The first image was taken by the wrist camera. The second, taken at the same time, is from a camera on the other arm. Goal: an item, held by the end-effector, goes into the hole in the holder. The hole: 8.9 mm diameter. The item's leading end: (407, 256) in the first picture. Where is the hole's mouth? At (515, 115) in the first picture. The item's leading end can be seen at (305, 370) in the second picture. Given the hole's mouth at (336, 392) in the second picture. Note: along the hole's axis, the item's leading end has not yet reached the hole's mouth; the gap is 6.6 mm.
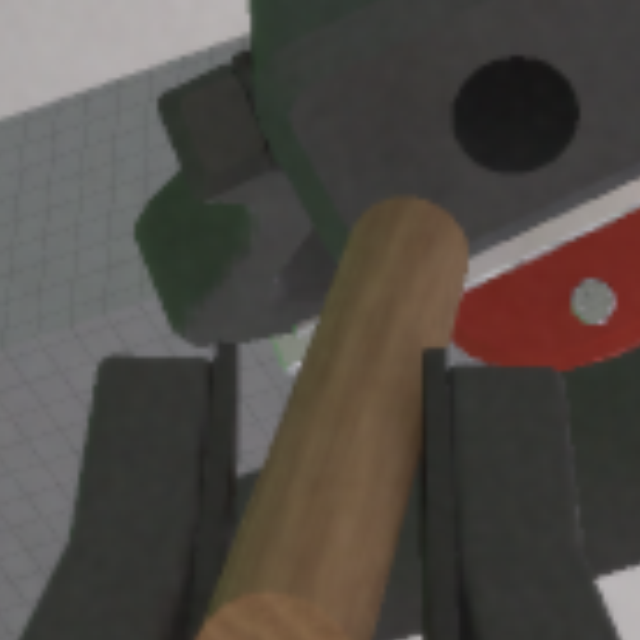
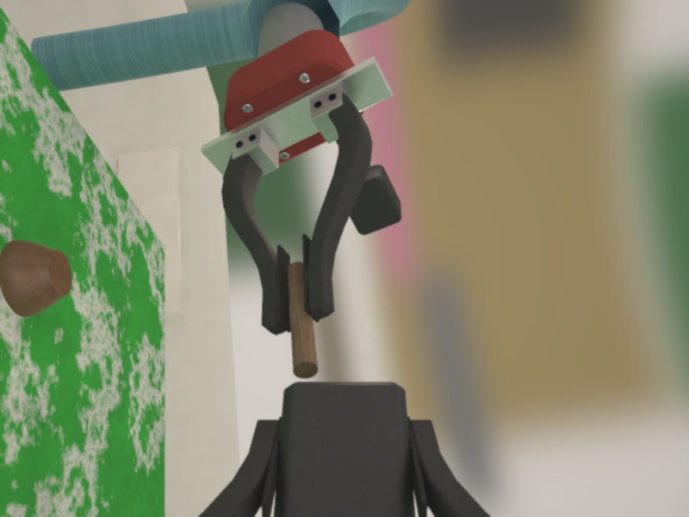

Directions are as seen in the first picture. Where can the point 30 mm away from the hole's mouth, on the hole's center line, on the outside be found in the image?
(571, 344)

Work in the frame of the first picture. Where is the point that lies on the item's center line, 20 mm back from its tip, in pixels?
(368, 380)

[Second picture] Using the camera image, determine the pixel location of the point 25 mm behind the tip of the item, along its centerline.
(301, 318)

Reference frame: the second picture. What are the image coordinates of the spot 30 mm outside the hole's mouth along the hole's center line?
(337, 316)

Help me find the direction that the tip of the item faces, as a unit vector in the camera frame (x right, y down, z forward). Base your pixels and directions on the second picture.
[0.12, 0.60, -0.79]

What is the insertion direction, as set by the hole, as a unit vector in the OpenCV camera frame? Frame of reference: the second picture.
[0.00, 0.75, -0.66]

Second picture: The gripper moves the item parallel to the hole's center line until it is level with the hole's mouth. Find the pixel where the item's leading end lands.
(304, 388)

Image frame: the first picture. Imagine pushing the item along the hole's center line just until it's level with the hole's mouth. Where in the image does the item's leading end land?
(400, 208)

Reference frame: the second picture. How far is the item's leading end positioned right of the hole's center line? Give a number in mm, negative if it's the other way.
-10.3

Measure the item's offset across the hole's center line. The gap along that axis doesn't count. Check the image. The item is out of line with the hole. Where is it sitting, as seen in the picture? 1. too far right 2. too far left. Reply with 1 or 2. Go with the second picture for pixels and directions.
2

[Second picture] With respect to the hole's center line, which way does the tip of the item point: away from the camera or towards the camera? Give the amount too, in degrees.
12 deg towards

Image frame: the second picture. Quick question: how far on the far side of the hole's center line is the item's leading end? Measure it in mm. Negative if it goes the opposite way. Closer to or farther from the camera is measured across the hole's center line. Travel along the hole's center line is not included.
-2.2

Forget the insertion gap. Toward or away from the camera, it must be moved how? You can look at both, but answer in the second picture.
Away from the camera

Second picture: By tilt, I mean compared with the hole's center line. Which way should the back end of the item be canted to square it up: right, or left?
It should be canted right.
